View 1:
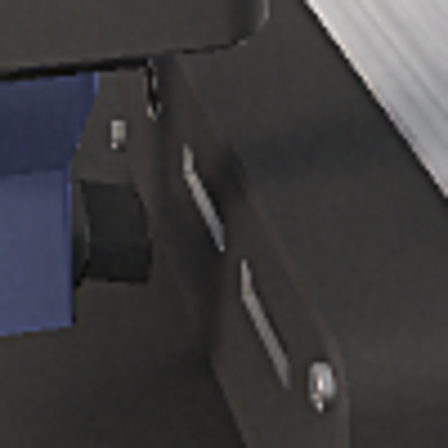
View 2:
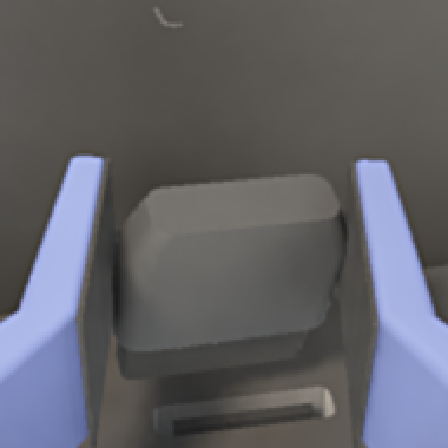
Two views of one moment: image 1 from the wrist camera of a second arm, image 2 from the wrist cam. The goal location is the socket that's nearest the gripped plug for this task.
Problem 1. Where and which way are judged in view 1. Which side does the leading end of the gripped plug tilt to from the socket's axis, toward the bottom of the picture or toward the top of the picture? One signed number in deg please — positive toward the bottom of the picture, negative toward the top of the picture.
13

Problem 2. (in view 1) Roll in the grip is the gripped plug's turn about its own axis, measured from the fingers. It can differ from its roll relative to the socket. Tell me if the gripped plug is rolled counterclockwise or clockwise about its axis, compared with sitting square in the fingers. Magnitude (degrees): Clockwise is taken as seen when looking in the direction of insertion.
Counterclockwise, 16°

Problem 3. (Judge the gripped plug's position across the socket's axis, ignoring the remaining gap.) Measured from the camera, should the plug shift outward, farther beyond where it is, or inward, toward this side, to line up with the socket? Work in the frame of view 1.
Outward

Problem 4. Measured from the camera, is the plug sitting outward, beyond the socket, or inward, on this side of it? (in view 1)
Inward

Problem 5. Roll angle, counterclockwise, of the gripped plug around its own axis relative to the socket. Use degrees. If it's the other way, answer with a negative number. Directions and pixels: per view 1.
5

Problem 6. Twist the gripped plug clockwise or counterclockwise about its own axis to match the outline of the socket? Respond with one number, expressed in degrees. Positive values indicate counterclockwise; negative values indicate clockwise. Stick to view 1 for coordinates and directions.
-5
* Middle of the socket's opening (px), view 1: (201, 193)
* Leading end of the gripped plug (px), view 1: (141, 234)
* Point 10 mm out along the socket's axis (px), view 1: (132, 201)
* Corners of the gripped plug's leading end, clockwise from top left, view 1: (135, 183), (154, 249), (147, 288), (129, 220)
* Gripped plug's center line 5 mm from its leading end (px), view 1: (106, 230)
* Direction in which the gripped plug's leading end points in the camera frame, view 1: [0.98, 0.09, 0.20]
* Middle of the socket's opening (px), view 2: (244, 412)
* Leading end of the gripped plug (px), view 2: (208, 353)
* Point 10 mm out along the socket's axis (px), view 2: (246, 362)
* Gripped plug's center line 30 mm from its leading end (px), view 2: (243, 207)
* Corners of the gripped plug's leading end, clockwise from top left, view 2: (113, 347), (289, 325), (301, 358), (122, 382)
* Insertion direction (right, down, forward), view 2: [0.02, 0.80, 0.60]
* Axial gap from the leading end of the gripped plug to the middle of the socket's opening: 10 mm
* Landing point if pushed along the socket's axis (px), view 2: (208, 401)
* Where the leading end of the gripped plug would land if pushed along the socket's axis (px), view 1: (209, 226)

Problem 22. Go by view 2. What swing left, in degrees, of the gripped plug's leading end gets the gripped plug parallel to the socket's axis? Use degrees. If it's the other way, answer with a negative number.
-8
